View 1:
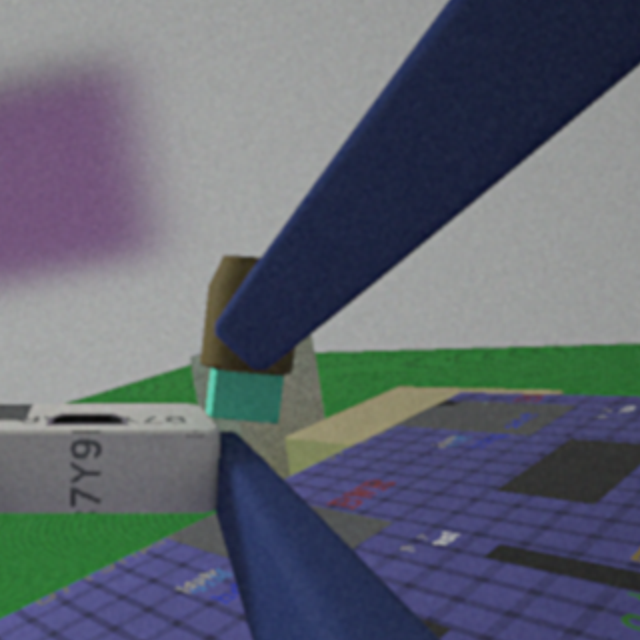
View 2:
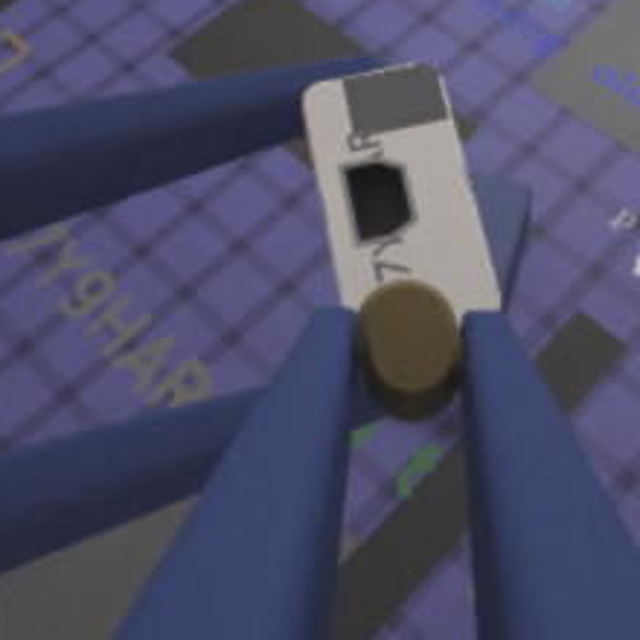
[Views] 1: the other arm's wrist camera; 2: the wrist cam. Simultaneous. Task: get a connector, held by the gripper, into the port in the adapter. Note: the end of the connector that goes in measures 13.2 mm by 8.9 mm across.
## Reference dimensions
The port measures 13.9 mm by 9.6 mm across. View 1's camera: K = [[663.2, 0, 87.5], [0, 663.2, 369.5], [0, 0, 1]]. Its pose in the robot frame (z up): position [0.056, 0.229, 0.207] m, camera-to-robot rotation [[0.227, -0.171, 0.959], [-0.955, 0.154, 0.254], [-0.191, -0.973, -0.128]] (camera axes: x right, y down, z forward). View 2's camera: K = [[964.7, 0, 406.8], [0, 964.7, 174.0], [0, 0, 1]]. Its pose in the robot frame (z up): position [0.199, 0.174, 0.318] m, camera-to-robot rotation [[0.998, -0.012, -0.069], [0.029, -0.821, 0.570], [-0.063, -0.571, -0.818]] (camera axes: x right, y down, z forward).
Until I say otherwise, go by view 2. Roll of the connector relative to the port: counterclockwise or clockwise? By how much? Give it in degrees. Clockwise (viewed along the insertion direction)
0°
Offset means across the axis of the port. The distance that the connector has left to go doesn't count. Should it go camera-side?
No.
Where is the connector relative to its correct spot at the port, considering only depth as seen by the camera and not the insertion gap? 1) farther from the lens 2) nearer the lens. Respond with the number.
2
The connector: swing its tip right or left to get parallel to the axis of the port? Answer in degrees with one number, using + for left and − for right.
-1
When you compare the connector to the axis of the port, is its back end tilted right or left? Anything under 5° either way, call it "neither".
neither
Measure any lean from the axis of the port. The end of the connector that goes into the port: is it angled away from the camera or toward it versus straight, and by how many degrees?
Away from the camera, 5°
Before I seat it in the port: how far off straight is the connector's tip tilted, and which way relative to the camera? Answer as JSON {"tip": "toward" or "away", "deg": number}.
{"tip": "away", "deg": 5}
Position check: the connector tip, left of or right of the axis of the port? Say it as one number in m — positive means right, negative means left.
0.0001
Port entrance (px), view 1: (87, 419)
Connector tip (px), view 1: (239, 417)
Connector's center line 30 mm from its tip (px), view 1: (257, 265)
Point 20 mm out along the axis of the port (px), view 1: (87, 319)
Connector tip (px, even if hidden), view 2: (408, 370)
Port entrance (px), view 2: (379, 198)
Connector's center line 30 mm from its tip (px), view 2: (409, 339)
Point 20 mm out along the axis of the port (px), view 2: (370, 148)
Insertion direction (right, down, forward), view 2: [0.04, 0.41, 0.91]
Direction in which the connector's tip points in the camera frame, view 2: [0.00, 0.33, 0.94]
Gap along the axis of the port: 0.0007 m
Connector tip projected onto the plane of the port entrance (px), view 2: (408, 371)
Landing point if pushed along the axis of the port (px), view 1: (239, 420)
